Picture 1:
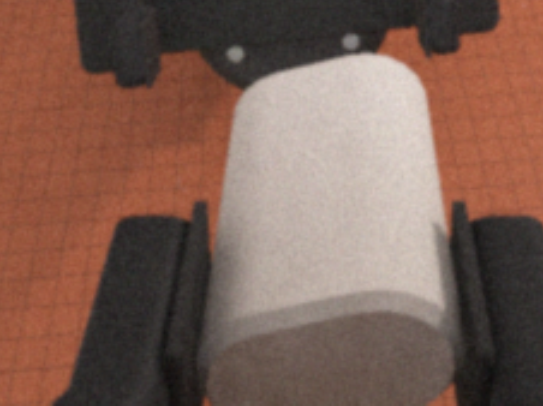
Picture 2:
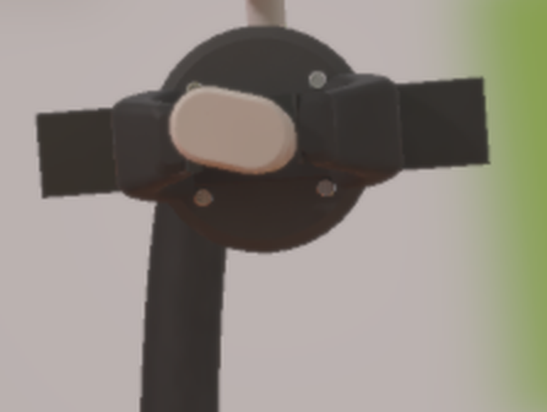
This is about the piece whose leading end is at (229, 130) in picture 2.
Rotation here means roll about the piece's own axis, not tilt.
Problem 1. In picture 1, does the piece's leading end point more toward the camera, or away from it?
Away
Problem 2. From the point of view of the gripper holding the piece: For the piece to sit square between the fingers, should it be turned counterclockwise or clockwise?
Clockwise
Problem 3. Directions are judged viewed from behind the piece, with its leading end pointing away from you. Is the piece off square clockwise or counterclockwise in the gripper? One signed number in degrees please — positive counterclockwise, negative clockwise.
16
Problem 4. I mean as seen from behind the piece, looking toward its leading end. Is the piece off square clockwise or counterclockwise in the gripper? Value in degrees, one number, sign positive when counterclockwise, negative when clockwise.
16
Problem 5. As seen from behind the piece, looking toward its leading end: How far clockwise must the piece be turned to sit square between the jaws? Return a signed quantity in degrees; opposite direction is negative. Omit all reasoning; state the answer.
16
